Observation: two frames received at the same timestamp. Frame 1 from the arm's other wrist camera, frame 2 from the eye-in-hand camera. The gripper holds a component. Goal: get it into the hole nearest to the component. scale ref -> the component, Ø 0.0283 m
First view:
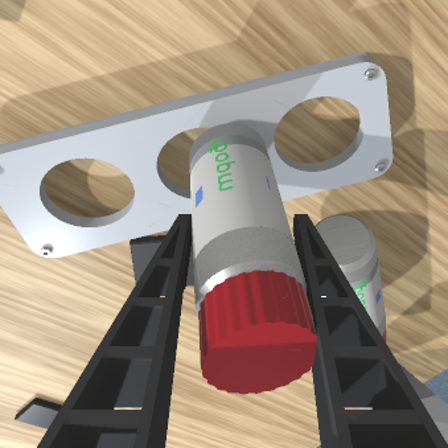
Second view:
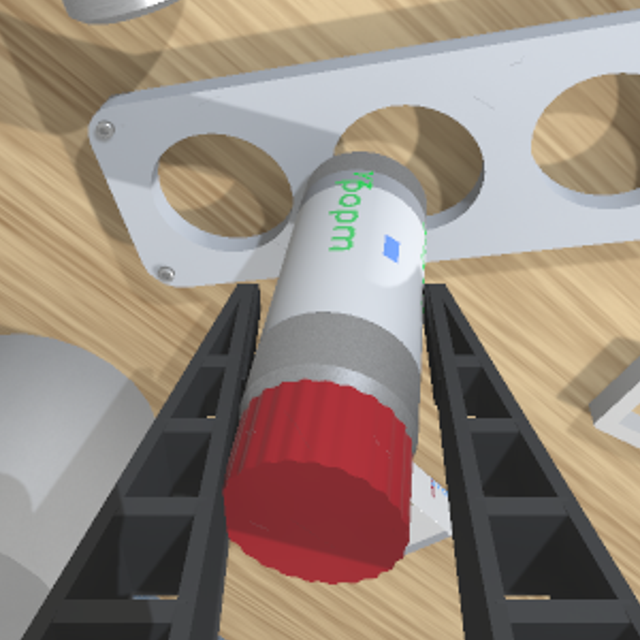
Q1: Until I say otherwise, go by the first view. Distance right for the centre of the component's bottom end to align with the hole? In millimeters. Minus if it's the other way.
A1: -9.4
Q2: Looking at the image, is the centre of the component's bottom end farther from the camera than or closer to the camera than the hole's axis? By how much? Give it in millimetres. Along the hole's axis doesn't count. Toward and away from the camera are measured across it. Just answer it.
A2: 6.9 mm closer
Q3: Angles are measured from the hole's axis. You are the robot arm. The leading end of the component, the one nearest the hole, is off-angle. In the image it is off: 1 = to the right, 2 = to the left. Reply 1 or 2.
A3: 2
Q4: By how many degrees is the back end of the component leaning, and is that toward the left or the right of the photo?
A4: 2°, toward the right.
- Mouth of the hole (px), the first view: (203, 165)
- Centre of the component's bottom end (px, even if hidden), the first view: (227, 151)
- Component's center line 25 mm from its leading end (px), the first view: (236, 202)
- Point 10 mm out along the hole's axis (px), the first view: (203, 184)
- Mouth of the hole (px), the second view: (407, 171)
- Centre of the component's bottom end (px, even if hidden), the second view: (365, 197)
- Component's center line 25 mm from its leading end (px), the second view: (352, 277)
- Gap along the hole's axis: 1.5 mm
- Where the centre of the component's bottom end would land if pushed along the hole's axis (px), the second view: (366, 193)
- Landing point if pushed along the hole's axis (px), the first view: (227, 148)
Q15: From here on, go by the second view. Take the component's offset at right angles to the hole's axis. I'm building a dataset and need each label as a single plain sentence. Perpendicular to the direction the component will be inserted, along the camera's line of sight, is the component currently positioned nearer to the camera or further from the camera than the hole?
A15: It is positioned further from the camera.
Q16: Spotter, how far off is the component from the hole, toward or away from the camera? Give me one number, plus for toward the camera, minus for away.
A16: -7.3 mm
